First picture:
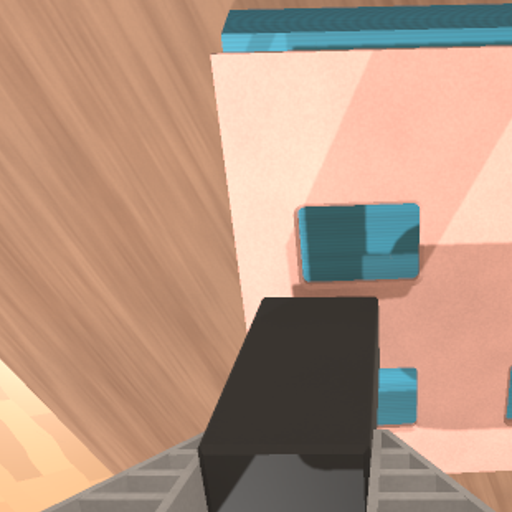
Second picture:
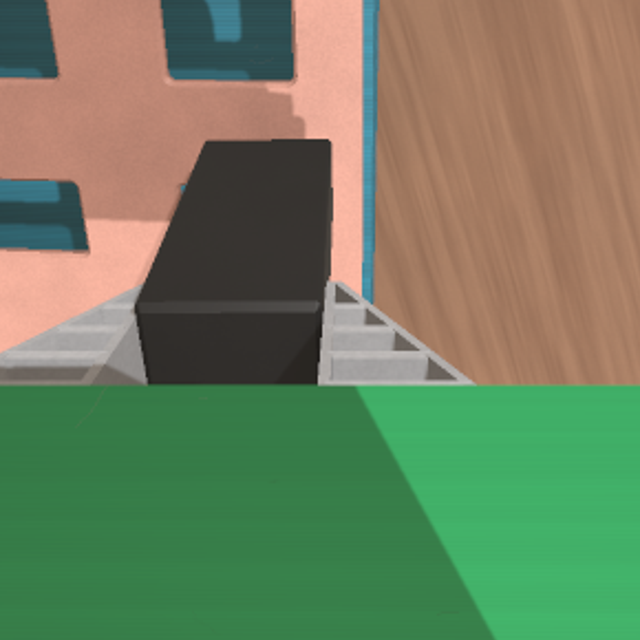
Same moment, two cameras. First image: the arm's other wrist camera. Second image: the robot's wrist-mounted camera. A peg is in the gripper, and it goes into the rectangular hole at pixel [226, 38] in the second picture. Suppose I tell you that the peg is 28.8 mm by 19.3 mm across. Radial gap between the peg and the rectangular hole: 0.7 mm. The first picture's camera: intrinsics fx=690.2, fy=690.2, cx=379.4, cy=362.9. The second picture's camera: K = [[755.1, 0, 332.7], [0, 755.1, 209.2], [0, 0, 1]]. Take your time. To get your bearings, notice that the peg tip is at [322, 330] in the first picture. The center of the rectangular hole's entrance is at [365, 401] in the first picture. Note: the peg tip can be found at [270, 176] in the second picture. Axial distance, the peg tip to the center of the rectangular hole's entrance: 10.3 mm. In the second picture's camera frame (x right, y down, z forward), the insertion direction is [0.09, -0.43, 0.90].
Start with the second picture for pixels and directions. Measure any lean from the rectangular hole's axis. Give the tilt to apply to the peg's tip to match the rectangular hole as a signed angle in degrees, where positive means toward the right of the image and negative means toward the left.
+4°

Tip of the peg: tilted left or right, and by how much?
Left by 4°

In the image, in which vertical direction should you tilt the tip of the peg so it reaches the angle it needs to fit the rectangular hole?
Down

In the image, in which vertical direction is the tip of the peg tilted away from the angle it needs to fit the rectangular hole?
Up

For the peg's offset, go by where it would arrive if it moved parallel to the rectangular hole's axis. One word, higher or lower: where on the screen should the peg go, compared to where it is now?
higher

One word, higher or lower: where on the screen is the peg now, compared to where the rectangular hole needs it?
lower

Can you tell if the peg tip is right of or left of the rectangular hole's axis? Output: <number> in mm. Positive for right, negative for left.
11

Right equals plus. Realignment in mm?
-11 mm

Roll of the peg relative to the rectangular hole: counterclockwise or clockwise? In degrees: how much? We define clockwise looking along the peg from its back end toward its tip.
0 deg

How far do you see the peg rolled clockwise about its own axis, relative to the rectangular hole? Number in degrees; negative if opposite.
0
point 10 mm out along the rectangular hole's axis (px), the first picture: [366, 422]
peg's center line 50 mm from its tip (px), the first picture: [297, 445]
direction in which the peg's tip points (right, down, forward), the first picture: [0.02, -0.47, 0.88]
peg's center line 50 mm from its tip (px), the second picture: [243, 302]
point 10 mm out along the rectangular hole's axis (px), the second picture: [215, 48]
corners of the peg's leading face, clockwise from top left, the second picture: [209, 142], [326, 141], [328, 208], [216, 208]
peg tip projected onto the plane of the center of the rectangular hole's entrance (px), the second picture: [277, 159]
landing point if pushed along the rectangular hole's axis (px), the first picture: [322, 312]

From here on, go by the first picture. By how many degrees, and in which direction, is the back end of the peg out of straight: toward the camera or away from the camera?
3°, toward the camera

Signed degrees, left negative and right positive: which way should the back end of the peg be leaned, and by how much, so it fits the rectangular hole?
+4°

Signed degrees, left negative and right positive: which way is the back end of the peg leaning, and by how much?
-4°
